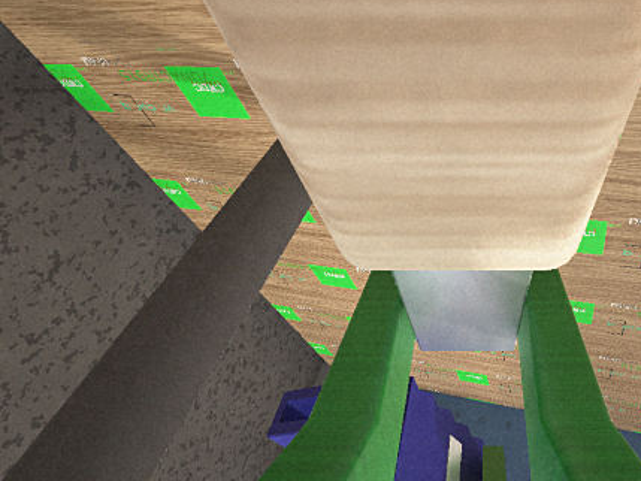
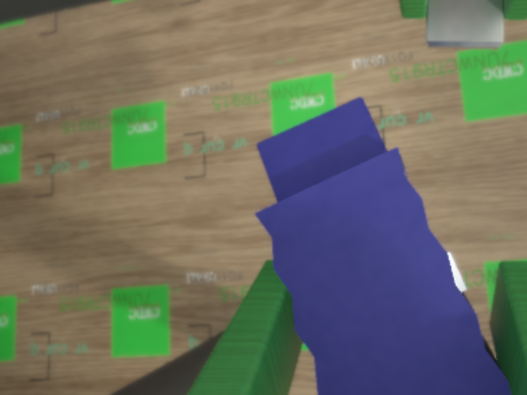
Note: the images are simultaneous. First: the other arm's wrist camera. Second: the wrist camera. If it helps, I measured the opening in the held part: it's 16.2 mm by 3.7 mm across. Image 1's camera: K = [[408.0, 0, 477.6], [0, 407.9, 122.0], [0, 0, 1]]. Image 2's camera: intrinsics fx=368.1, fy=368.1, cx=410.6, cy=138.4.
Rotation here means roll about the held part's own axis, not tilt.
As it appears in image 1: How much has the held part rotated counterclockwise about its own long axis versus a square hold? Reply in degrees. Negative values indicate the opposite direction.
-3

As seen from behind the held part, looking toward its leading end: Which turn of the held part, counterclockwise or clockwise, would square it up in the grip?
Clockwise

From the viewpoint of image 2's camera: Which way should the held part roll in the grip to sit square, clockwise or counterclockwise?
Clockwise

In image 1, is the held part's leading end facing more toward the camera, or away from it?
Toward
